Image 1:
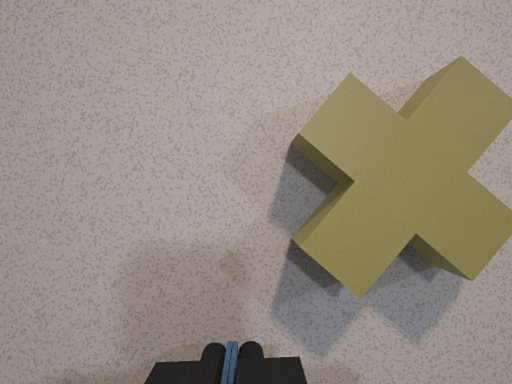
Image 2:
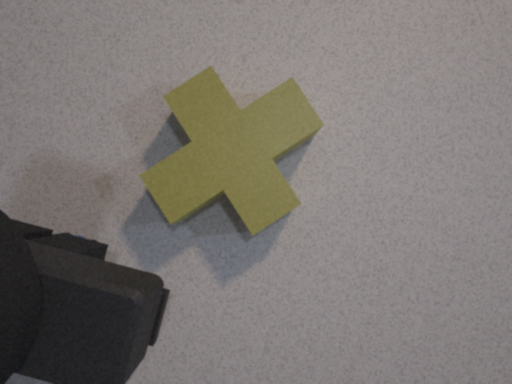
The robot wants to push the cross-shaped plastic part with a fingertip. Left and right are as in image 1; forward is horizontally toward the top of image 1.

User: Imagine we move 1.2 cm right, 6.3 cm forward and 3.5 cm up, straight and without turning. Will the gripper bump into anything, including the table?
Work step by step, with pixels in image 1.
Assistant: Path of the gripper's tip: (233, 366) to (268, 206)
Height above the table: 0.9 cm to 4.4 cm
Nothing is in the way.
Answer: No
